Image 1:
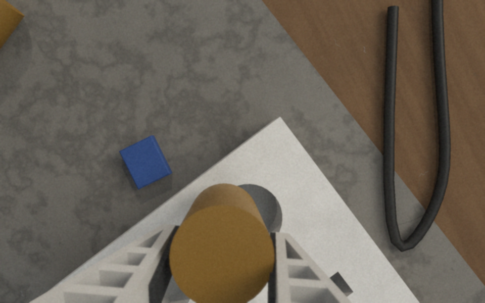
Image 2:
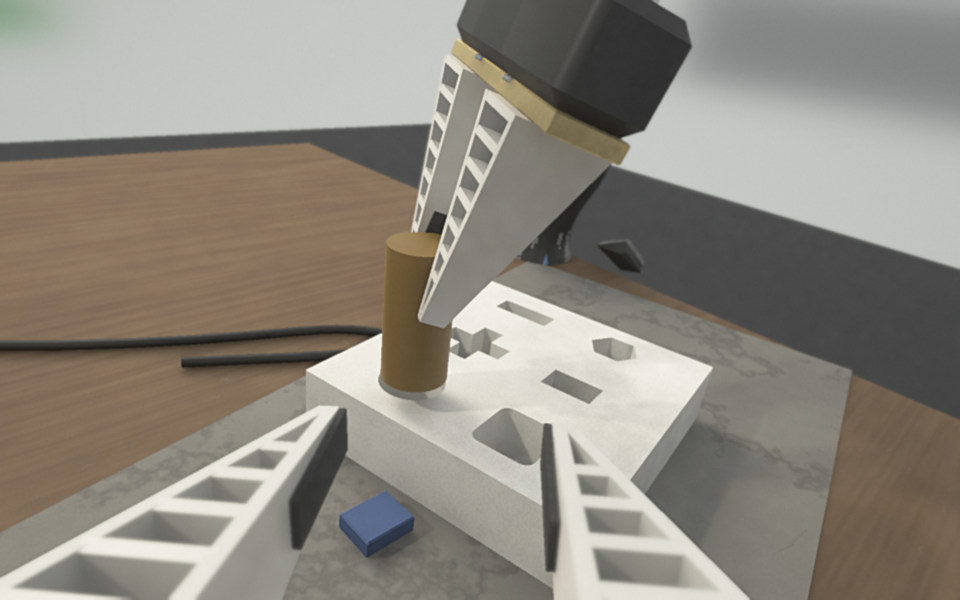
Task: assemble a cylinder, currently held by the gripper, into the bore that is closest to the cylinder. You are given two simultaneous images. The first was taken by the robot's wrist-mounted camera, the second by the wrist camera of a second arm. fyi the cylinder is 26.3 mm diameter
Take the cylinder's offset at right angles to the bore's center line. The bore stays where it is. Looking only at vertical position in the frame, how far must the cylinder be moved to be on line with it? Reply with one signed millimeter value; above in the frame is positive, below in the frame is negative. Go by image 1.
-2.3 mm
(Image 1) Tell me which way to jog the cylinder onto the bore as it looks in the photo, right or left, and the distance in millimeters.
Right, 9.7 millimeters
